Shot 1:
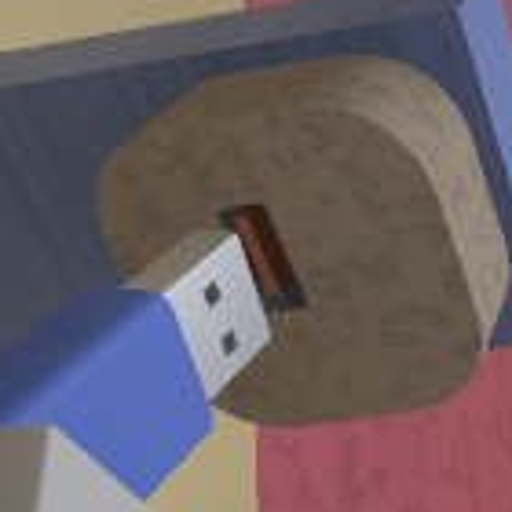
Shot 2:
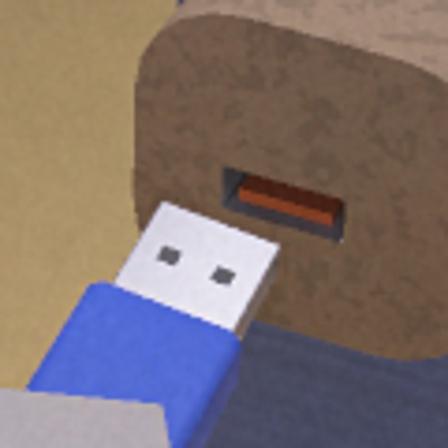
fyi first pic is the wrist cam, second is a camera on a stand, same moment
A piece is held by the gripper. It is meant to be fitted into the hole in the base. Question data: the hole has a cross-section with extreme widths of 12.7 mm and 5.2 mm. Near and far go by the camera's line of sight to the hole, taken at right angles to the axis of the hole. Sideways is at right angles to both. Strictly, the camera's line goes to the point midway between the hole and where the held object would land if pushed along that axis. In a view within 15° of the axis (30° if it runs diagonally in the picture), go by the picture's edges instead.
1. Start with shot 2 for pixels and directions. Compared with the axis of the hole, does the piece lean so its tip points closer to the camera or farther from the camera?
Closer
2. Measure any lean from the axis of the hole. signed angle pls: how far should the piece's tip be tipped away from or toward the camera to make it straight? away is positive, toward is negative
+10°
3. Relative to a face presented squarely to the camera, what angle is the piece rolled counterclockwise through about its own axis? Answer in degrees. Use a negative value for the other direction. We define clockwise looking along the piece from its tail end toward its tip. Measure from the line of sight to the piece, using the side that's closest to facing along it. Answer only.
14
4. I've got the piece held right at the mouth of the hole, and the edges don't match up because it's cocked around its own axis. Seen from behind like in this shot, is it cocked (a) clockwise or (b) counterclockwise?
a
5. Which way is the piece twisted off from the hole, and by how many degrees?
Clockwise, 7°
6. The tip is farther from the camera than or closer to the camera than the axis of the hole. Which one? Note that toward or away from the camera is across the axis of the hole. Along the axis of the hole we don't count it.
Closer
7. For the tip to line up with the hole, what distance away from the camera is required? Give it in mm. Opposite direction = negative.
0.8
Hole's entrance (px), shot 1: (263, 260)
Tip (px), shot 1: (235, 284)
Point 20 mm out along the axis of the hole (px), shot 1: (175, 371)
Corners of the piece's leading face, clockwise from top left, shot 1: (194, 227), (238, 230), (273, 337), (232, 334)
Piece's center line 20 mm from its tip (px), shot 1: (89, 416)
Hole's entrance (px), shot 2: (282, 204)
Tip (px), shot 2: (220, 237)
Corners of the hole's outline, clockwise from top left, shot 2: (222, 165), (346, 200), (342, 243), (220, 208)
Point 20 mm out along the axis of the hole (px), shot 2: (195, 328)
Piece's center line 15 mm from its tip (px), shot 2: (151, 356)
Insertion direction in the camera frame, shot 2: [0.31, -0.50, 0.81]
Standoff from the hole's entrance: 9.5 mm
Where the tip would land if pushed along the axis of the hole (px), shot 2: (260, 180)
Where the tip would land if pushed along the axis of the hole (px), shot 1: (273, 237)
